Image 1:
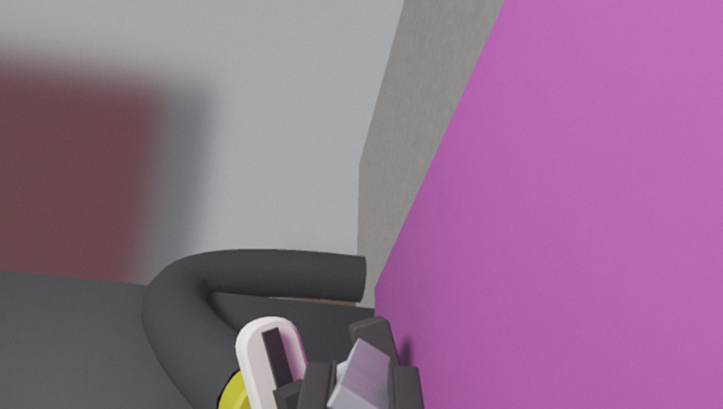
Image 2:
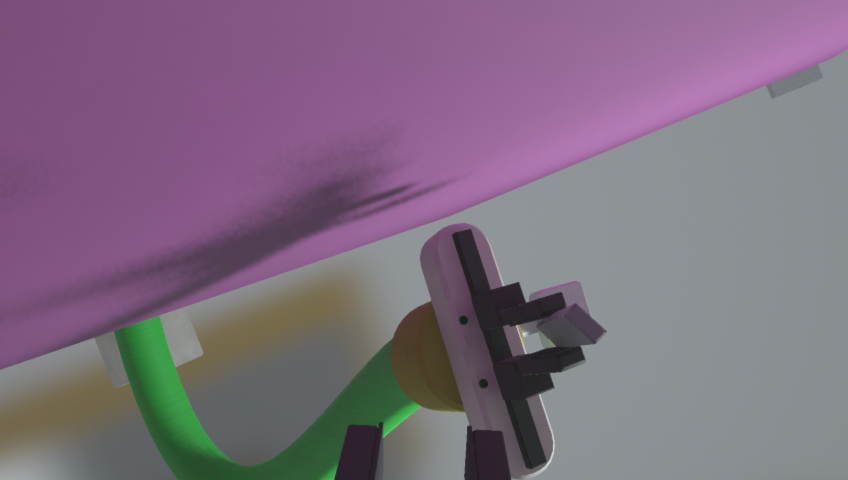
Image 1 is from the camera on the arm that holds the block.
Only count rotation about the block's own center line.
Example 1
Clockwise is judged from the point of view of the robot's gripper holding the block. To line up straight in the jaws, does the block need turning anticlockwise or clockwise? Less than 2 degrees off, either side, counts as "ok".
Anticlockwise
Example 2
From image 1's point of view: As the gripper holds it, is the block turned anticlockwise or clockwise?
Clockwise
